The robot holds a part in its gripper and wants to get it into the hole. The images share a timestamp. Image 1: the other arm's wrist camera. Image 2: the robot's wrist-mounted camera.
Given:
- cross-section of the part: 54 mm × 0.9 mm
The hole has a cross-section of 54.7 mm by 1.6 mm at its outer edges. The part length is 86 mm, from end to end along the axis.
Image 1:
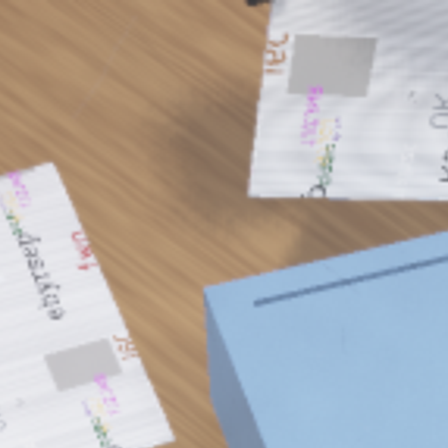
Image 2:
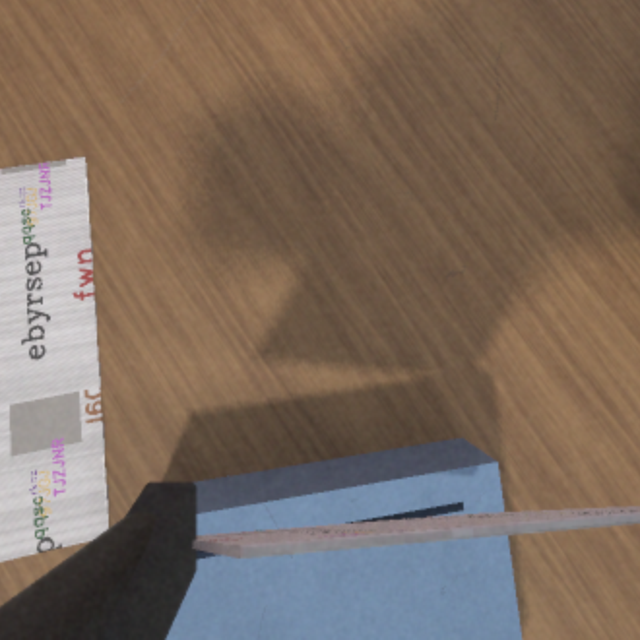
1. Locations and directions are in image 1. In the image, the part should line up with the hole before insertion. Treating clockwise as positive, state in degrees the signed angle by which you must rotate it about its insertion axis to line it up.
-6°
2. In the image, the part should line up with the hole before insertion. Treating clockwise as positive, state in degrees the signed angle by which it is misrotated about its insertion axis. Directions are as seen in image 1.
+6°
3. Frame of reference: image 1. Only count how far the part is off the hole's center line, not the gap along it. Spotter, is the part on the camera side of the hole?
No
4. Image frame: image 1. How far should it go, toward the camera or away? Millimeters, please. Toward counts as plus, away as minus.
+3.9 mm
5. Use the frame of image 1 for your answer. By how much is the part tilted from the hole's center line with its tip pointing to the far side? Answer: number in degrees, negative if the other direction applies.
-14
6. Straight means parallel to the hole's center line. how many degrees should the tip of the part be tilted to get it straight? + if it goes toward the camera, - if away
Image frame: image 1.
-14°
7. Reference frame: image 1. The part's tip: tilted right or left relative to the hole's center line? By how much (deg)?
left, 6°
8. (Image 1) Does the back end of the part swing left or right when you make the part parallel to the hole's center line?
left
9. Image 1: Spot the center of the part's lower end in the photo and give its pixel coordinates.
(384, 198)
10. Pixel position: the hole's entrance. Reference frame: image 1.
(383, 273)
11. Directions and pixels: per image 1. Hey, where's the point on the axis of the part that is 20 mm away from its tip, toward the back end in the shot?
(404, 99)
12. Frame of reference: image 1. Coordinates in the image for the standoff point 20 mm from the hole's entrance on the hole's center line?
(389, 198)
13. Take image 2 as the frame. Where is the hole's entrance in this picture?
(325, 531)
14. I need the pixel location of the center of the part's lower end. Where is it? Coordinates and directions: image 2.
(331, 527)
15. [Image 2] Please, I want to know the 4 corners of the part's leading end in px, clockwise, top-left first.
(179, 536), (466, 514), (467, 519), (179, 543)
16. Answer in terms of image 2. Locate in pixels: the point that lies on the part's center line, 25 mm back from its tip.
(369, 527)
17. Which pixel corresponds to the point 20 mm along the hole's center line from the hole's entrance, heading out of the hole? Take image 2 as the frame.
(330, 560)
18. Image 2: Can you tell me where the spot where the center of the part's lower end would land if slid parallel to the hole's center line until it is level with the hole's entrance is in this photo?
(327, 507)
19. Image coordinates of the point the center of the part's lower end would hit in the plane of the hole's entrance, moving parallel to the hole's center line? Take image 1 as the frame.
(379, 258)
